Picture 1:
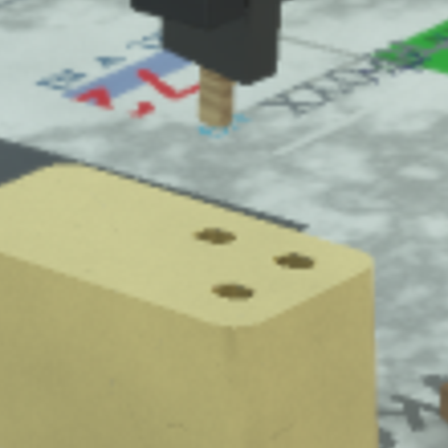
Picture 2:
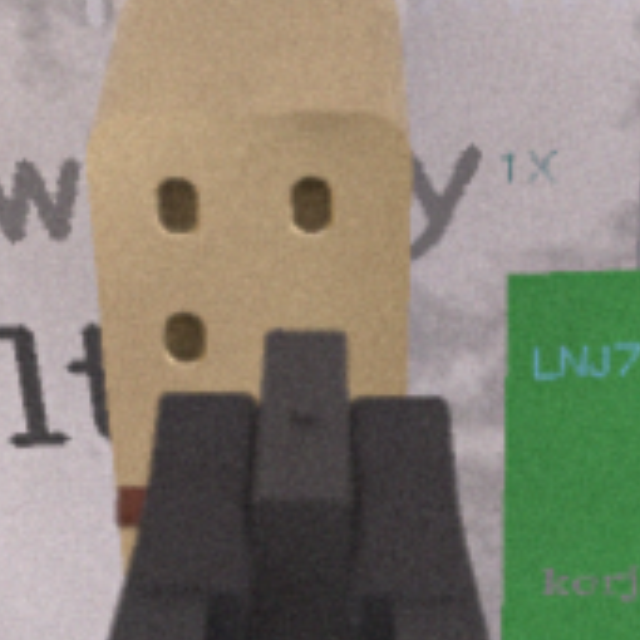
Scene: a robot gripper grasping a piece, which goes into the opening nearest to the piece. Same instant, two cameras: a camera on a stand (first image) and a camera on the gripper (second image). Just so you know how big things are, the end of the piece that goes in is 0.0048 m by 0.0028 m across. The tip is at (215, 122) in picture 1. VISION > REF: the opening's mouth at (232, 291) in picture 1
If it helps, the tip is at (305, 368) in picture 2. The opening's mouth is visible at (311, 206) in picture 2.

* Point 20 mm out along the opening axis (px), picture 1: (226, 136)
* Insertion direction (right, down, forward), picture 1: [0.02, 0.94, 0.35]
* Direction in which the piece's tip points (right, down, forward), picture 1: [-0.07, 0.90, 0.42]
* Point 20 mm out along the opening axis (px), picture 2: (309, 336)
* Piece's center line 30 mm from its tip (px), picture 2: (300, 594)
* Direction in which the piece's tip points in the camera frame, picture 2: [-0.01, -0.44, 0.90]
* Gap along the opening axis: 21.3 mm
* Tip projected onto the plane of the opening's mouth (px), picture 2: (308, 228)
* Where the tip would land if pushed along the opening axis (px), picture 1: (221, 286)
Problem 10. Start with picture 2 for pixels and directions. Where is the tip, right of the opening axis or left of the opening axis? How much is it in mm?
Left, 0.2 mm
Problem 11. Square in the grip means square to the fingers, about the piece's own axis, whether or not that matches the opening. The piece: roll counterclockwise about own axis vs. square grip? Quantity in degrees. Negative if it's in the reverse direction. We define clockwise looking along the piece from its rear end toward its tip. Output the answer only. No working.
0
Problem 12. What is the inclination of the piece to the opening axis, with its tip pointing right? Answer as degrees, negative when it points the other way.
0
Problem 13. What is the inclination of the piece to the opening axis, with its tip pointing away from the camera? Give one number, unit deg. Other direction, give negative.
7
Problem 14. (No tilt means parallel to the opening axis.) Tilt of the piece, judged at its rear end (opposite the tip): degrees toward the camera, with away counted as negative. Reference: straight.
7°
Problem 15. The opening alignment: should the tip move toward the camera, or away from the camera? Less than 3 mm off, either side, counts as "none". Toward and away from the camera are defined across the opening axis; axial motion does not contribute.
none
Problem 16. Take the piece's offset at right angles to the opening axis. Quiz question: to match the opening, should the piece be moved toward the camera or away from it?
Toward it
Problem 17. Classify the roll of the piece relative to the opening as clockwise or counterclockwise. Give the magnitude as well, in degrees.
Clockwise, 2°
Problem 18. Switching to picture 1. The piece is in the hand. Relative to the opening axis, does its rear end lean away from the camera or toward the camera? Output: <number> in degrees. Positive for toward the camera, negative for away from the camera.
5
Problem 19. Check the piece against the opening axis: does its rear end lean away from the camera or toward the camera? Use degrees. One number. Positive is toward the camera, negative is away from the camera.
5
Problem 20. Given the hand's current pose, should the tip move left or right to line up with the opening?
Right
